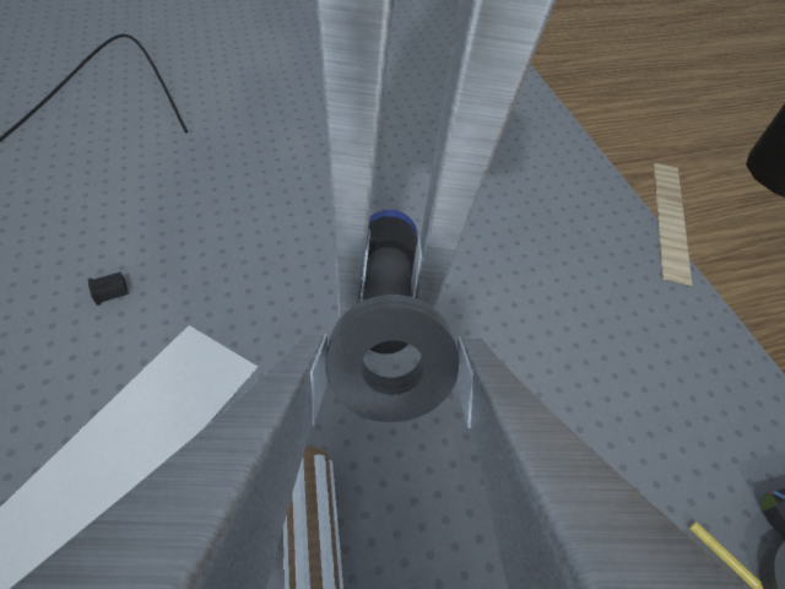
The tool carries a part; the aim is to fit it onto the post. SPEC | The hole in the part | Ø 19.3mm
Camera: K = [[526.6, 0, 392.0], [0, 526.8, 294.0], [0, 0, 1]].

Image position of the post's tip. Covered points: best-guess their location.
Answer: (385, 333)

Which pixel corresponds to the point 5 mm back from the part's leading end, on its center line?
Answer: (392, 360)

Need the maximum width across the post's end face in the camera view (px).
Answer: 53 px

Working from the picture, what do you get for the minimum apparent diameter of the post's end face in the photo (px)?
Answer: 43 px

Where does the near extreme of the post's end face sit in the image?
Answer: (386, 311)

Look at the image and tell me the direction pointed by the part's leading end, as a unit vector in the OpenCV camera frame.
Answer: [-0.04, -0.42, 0.91]

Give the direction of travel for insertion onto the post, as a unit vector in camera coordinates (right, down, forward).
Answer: [0.01, -0.53, 0.85]

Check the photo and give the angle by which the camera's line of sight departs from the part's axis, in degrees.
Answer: 31°

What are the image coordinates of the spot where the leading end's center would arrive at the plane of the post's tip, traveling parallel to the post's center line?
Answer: (391, 345)

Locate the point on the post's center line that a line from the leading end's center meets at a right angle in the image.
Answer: (385, 339)

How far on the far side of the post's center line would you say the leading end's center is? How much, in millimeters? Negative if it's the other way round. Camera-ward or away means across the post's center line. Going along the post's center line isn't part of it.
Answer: 4.8

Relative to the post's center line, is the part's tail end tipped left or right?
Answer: Right

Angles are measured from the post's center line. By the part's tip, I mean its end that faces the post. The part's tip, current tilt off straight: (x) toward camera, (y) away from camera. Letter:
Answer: y

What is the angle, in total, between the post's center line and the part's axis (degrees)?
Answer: 8°
